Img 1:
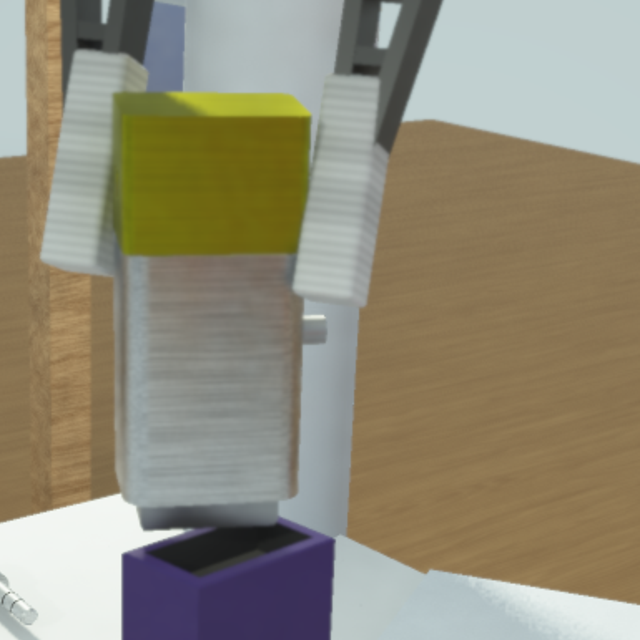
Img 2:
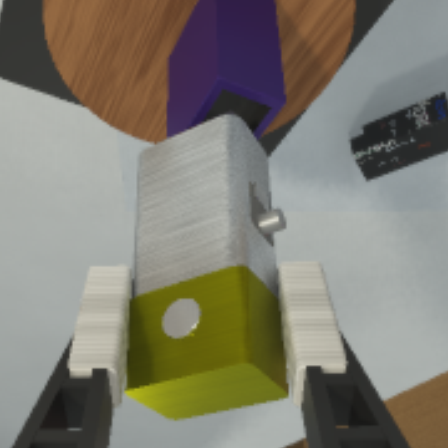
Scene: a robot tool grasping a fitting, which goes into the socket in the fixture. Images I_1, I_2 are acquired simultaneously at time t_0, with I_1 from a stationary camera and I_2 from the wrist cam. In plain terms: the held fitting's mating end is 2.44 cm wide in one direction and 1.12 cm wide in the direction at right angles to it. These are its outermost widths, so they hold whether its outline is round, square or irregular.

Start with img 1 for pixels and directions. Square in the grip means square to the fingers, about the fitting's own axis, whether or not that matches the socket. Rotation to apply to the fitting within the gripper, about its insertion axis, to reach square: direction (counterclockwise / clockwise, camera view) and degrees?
clockwise, 29°
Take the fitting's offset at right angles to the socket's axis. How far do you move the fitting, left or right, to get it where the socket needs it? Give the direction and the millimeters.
4.6 mm right
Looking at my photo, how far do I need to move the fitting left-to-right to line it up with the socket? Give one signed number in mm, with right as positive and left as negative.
+4.6 mm
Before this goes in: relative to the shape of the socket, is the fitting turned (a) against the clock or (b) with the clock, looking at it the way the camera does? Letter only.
b
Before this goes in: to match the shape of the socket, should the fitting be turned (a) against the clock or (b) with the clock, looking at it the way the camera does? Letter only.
a
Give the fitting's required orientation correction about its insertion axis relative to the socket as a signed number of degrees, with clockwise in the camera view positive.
-35°
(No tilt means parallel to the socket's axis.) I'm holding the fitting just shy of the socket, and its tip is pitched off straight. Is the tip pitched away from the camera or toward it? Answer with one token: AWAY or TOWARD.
AWAY
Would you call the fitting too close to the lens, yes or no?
No
